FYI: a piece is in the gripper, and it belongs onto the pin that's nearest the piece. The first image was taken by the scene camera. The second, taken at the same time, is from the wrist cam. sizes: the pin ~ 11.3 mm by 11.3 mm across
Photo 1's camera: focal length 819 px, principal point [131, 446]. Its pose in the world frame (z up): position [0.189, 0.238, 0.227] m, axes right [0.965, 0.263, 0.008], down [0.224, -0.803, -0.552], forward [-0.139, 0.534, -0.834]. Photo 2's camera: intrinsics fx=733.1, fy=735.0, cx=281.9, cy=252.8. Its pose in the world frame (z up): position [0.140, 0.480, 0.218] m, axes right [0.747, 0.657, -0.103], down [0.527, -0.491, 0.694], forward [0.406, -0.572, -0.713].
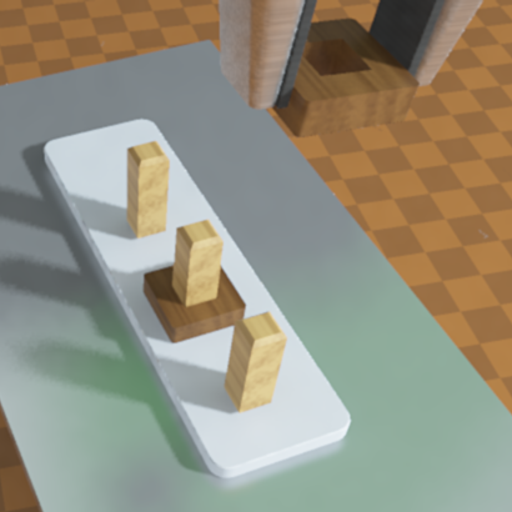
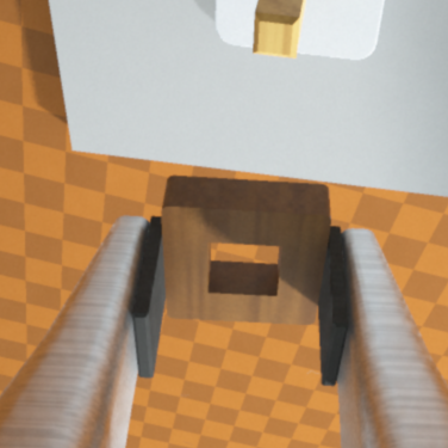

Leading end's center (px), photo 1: [320, 93]
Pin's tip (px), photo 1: [261, 326]
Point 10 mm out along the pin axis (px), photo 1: [266, 301]
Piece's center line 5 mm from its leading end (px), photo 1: [327, 71]
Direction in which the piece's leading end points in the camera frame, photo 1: [-0.10, 0.58, 0.81]
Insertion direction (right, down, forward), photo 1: [-0.01, 0.55, 0.83]
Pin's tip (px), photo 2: [275, 38]
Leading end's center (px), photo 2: [245, 237]
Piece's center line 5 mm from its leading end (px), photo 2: [244, 257]
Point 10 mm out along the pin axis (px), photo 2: [270, 58]
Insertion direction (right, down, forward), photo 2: [0.10, -0.69, 0.71]
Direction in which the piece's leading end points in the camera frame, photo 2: [0.00, -0.70, 0.71]
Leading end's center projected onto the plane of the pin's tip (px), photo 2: [285, 39]
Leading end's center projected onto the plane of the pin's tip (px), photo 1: [270, 323]

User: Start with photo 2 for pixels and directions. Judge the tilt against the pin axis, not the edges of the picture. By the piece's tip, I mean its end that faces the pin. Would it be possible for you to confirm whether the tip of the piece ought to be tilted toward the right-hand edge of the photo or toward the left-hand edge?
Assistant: It ought to be tilted toward the right-hand edge.

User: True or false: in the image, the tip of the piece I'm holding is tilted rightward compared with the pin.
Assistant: False

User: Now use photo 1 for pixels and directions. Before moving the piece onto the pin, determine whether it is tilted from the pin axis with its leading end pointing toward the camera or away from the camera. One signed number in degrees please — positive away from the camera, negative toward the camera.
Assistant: -4

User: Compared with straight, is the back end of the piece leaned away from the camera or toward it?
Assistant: Away from the camera
